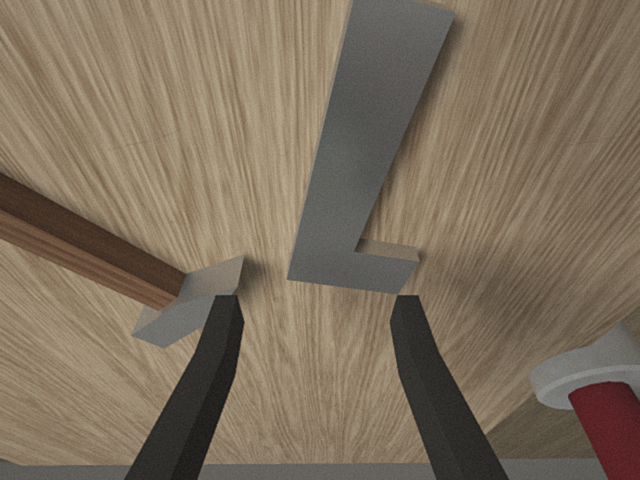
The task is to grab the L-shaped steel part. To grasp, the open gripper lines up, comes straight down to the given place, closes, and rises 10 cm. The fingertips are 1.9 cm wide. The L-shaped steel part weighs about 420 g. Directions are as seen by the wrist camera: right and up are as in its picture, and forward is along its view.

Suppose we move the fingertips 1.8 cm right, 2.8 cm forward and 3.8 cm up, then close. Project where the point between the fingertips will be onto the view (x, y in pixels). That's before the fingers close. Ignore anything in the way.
[355, 218]

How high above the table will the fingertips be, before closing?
0.5 cm

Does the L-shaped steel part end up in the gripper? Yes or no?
Yes
